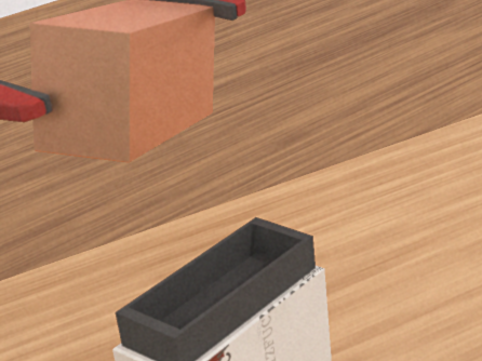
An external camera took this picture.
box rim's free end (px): (218, 272)
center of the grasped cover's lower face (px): (131, 130)
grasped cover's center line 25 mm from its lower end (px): (131, 26)
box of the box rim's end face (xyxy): [114, 216, 313, 338]
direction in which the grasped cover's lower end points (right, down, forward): [-0.07, 0.94, 0.33]
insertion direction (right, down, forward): [0.05, 0.85, 0.53]
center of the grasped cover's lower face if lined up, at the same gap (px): (202, 151)
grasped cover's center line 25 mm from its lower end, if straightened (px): (114, 32)
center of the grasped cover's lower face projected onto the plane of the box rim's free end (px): (152, 247)

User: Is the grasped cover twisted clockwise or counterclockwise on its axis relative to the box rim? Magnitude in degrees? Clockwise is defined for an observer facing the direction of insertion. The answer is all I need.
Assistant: counterclockwise, 24°

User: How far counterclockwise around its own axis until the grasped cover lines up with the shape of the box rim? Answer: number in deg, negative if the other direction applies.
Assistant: -24

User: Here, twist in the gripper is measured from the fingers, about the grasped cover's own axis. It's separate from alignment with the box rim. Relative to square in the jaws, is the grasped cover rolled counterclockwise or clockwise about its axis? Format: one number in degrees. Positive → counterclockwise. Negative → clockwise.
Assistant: +24

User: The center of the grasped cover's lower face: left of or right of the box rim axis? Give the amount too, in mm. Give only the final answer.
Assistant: left, 16 mm

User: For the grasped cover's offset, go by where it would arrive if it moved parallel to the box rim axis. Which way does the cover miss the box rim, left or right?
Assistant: left

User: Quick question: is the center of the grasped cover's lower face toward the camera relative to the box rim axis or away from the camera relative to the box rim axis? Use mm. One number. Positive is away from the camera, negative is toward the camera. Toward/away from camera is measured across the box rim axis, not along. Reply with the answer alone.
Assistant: +17

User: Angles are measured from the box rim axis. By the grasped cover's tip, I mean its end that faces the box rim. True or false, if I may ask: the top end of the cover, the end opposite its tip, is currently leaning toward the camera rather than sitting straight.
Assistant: False

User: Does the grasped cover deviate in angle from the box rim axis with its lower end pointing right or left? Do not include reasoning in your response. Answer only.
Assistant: left

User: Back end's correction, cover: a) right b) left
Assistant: b
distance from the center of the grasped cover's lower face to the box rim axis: 23 mm
